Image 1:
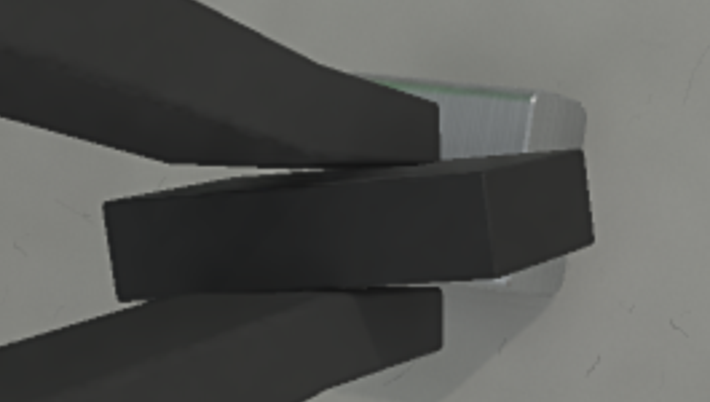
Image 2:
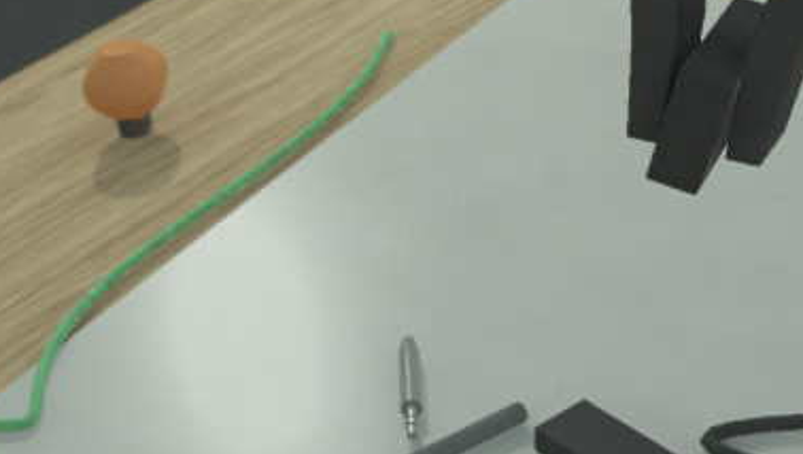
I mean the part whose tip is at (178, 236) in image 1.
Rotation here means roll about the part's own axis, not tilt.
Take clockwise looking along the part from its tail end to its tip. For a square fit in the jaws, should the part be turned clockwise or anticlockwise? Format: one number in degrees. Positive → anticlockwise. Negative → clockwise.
-8
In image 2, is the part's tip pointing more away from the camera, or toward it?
Toward
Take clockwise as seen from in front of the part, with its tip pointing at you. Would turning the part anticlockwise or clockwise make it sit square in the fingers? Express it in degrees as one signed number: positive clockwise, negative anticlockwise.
-8
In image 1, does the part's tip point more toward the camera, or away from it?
Away
